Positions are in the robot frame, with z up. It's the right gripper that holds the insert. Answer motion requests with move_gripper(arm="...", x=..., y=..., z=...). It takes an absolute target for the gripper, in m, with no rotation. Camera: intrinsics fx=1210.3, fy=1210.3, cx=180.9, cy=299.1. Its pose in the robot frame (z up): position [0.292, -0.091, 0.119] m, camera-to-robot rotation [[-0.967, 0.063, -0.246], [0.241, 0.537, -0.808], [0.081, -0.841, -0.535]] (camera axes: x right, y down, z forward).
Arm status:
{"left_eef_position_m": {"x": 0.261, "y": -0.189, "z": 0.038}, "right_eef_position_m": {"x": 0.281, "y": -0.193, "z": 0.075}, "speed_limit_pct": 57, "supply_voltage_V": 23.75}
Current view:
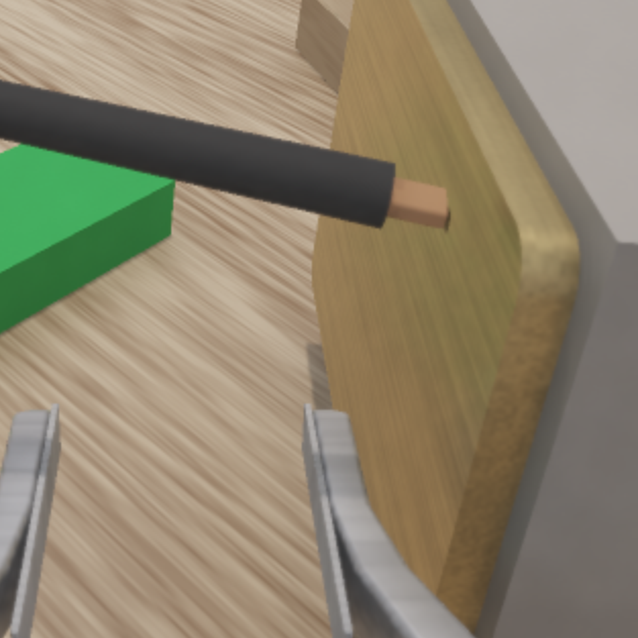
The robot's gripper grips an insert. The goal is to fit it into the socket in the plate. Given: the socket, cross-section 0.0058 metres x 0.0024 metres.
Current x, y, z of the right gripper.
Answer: {"x": 0.281, "y": -0.193, "z": 0.075}
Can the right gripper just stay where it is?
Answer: move_gripper(arm="right", x=0.281, y=-0.193, z=0.075)
